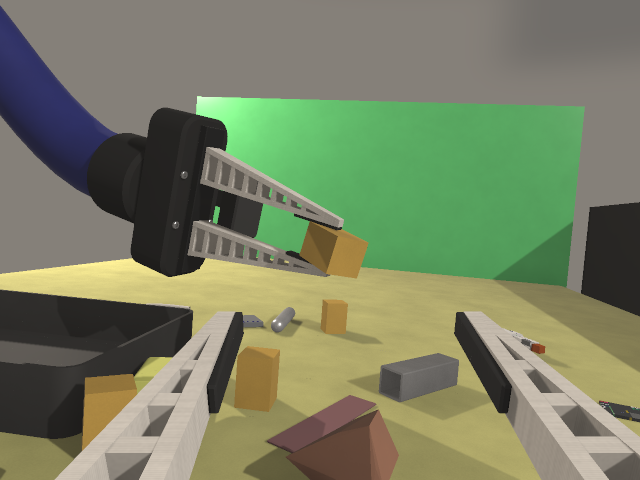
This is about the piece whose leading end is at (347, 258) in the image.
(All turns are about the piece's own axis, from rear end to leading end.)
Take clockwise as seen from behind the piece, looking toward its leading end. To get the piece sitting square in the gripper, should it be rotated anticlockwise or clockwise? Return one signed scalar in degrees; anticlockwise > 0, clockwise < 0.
-5

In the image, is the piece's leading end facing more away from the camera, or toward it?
toward
